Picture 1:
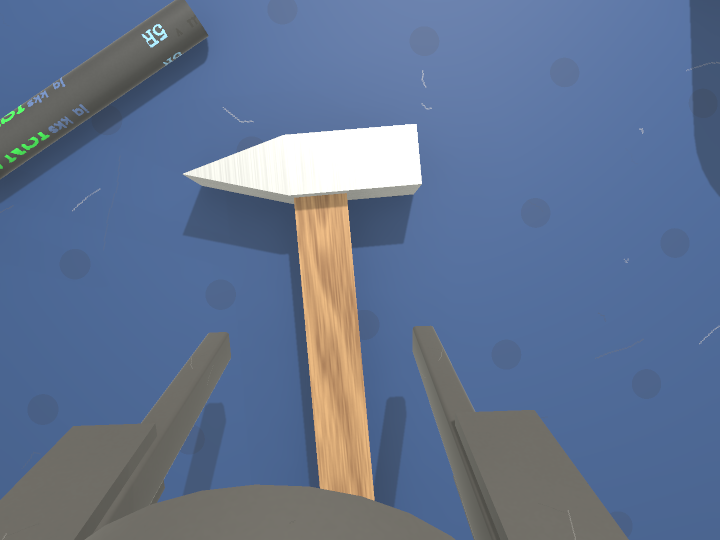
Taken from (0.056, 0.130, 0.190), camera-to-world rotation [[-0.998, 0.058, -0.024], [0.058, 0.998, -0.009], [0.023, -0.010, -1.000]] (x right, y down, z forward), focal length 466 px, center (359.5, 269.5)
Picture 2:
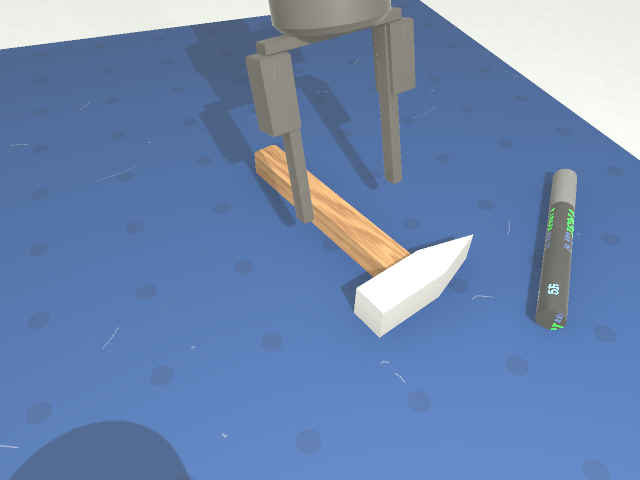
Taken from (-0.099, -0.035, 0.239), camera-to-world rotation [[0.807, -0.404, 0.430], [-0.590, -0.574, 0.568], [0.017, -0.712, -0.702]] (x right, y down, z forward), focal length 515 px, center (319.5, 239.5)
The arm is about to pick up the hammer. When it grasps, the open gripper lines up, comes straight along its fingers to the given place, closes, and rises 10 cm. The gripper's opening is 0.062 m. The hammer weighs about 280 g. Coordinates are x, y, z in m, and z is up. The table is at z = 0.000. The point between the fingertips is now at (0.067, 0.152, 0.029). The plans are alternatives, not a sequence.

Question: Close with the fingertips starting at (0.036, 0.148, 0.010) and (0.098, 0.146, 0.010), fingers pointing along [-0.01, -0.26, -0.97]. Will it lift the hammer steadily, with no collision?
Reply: Yes.

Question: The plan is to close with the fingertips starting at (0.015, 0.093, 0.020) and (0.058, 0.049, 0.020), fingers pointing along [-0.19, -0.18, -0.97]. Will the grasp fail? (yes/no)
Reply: yes

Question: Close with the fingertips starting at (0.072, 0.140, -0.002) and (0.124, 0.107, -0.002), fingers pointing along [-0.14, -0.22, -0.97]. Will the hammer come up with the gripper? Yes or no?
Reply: No

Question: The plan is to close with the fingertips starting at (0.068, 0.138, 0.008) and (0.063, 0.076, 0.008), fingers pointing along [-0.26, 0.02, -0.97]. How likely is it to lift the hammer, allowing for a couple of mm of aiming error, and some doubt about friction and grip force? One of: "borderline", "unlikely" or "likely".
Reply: unlikely

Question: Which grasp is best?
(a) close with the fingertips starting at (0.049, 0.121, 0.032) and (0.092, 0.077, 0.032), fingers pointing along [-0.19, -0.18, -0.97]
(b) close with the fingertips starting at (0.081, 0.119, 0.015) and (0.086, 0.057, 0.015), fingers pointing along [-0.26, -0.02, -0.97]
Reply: (b)

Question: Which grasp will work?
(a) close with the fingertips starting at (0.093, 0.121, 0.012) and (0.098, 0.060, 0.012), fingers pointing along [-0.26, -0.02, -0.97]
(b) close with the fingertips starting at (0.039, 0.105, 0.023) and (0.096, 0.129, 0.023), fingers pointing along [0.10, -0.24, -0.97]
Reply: (a)

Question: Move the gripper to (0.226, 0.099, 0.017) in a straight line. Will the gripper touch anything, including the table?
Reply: No

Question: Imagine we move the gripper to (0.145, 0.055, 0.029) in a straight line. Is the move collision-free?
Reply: Yes.
